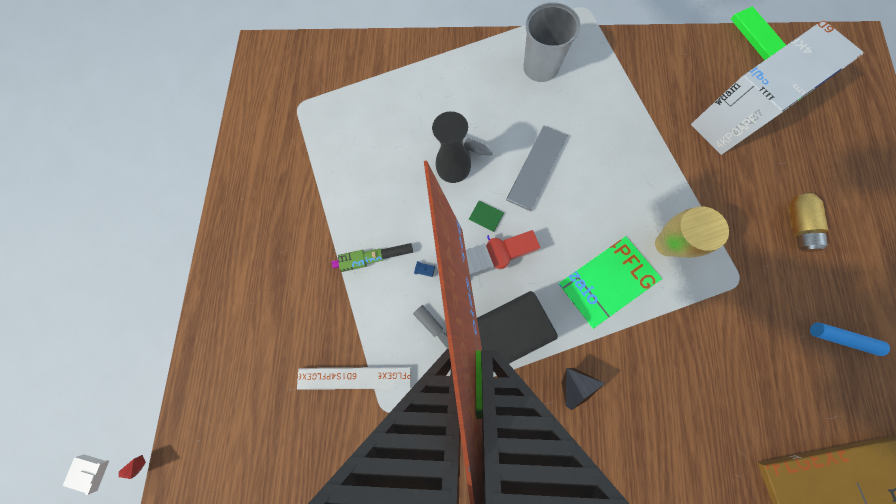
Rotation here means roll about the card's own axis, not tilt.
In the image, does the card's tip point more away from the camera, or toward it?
away

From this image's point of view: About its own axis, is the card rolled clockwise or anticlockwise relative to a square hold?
anticlockwise
